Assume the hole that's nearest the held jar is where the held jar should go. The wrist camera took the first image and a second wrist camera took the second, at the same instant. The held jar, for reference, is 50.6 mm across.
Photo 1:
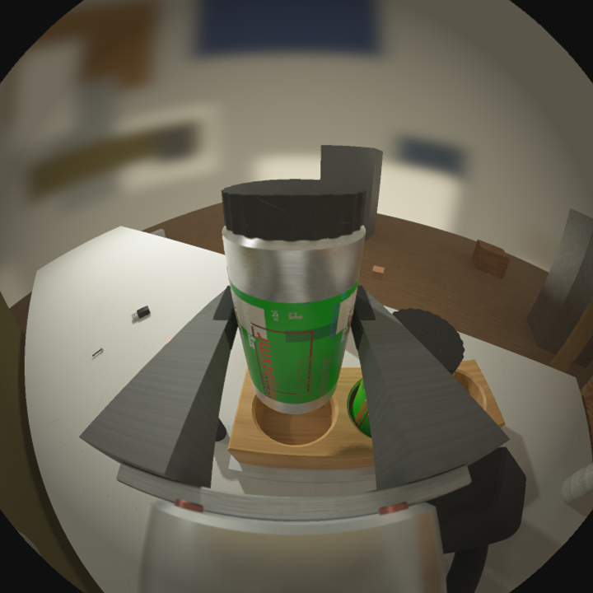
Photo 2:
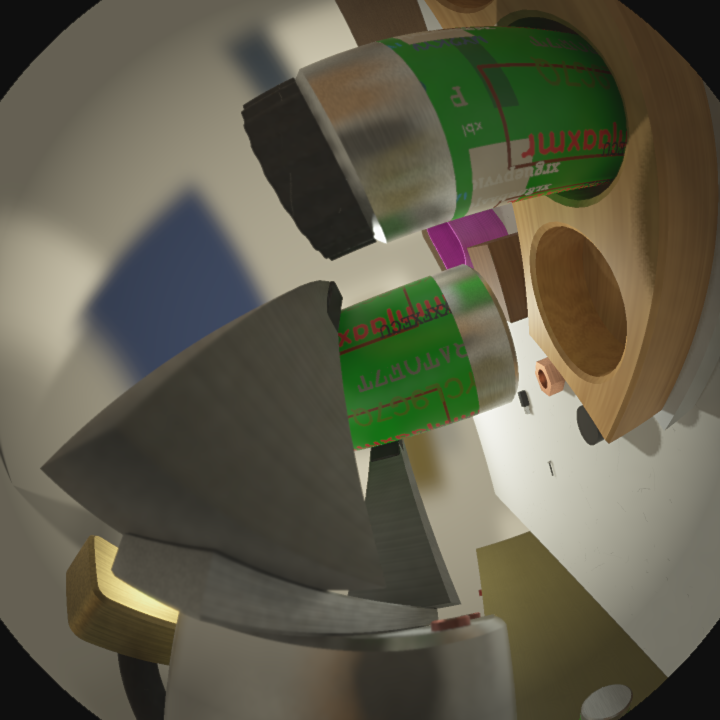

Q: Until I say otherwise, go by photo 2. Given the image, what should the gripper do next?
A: It's lined up and straight, so push it straight in.
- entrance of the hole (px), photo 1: [295, 406]
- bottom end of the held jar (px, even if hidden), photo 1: [294, 378]
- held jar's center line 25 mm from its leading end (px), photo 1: [294, 350]
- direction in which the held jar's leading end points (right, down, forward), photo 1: [0.00, 0.82, 0.57]
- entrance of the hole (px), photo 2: [570, 304]
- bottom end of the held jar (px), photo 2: [489, 332]
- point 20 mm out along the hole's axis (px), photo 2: [528, 320]
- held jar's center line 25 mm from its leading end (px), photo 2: [424, 355]
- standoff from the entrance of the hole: 0.035 m
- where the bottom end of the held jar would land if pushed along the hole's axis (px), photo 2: [568, 302]
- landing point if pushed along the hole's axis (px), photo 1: [295, 405]
